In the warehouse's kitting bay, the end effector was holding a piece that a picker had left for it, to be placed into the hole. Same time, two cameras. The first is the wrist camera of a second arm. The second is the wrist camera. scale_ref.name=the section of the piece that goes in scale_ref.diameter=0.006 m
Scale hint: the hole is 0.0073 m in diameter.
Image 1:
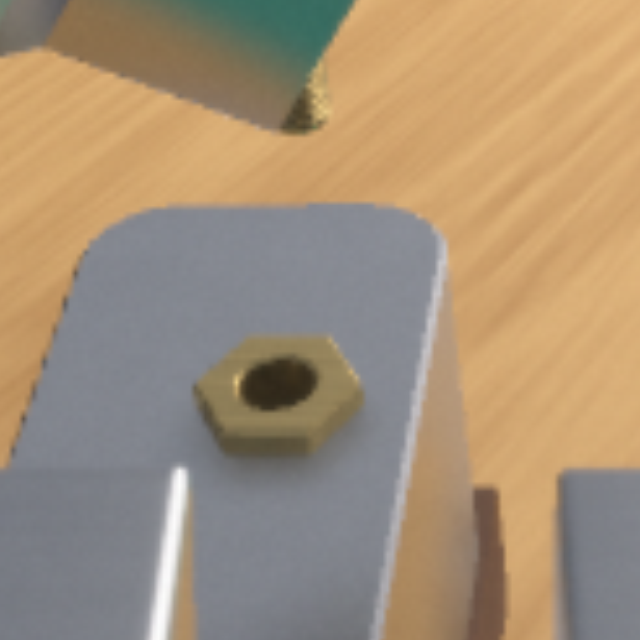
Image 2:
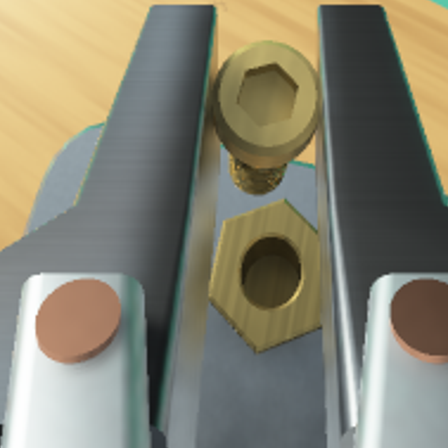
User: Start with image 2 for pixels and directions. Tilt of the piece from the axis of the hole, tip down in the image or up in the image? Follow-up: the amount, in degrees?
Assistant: 0°
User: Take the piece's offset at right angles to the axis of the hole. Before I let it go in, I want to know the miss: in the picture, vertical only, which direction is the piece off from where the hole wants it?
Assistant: Up
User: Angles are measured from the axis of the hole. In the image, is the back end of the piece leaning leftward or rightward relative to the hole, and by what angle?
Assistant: Rightward, 4°
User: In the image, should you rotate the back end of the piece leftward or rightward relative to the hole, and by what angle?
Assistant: Leftward, 4°
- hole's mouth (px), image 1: (276, 381)
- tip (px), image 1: (298, 116)
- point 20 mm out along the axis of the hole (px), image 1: (252, 200)
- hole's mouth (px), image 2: (271, 270)
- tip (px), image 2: (257, 164)
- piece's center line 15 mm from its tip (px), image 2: (264, 118)
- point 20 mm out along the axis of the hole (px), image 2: (269, 236)
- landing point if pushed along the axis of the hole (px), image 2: (262, 222)
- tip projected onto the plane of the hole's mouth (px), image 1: (330, 366)
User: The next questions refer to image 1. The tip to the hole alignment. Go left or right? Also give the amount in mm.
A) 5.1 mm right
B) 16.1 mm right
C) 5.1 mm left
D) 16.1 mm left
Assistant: C
